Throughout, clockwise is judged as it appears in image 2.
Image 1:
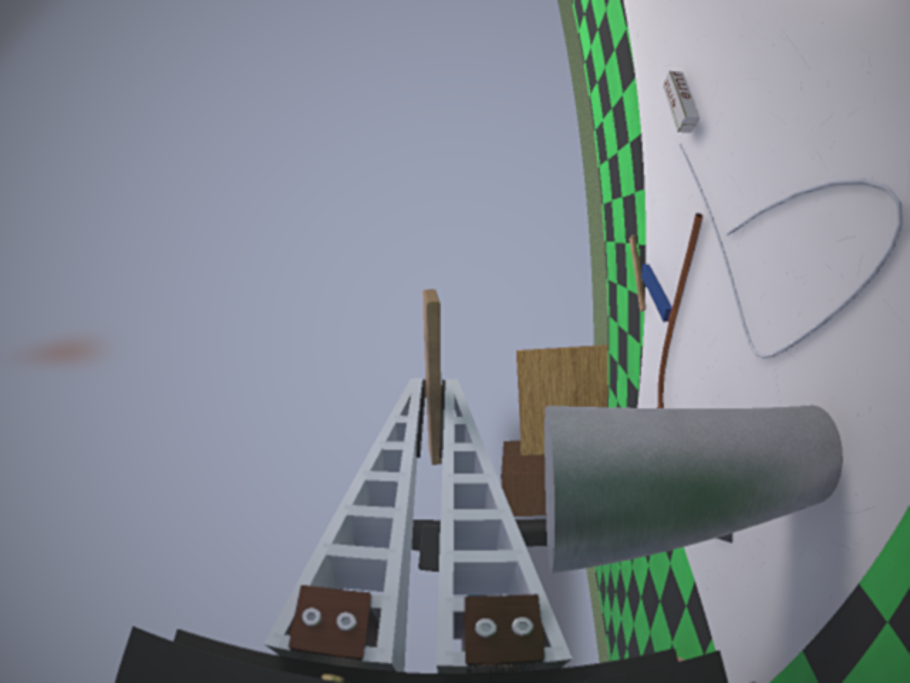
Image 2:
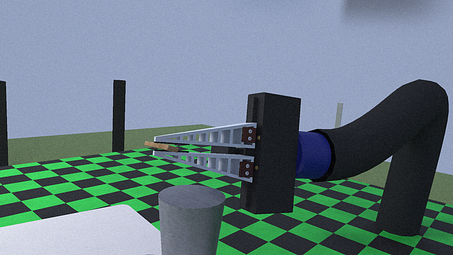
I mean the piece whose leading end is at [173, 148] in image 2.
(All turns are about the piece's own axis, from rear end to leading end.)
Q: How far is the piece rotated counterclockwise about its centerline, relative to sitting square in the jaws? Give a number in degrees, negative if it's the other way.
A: -12
